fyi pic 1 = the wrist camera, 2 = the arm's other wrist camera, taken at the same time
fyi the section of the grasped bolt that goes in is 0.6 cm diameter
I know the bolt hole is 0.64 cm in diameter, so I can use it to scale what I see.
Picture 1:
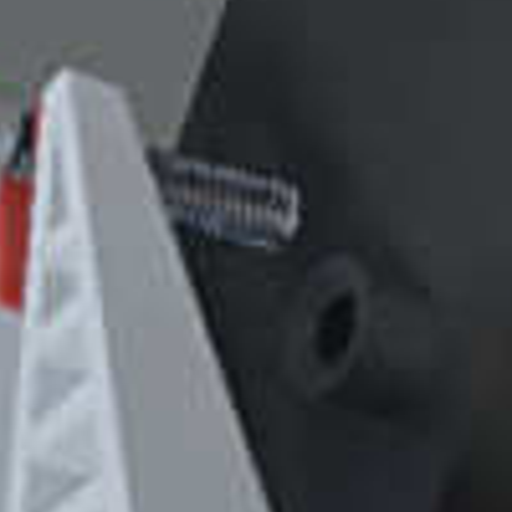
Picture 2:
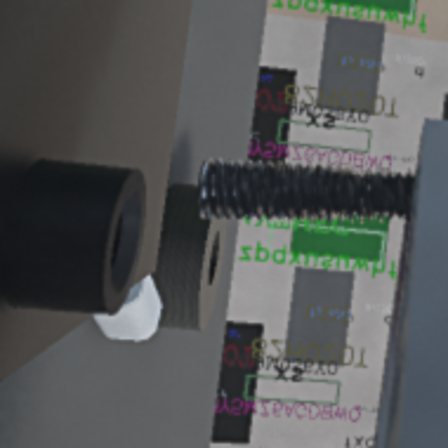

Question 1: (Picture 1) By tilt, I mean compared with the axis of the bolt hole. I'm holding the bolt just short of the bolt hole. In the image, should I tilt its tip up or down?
Down

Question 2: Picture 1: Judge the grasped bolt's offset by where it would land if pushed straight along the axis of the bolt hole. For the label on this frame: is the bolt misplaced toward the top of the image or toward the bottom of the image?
Top

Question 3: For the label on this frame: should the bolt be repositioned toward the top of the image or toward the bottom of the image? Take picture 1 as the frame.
Bottom

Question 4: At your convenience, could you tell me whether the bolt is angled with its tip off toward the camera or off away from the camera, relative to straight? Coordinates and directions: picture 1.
Toward

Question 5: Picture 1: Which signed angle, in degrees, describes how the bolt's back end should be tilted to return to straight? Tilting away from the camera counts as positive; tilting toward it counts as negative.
-4.3°

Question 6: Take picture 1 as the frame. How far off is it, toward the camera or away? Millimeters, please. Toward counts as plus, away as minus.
-5 mm

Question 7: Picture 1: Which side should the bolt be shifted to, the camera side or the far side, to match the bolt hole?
The camera side, 5 mm.

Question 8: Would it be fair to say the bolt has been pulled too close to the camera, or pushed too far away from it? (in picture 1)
pushed
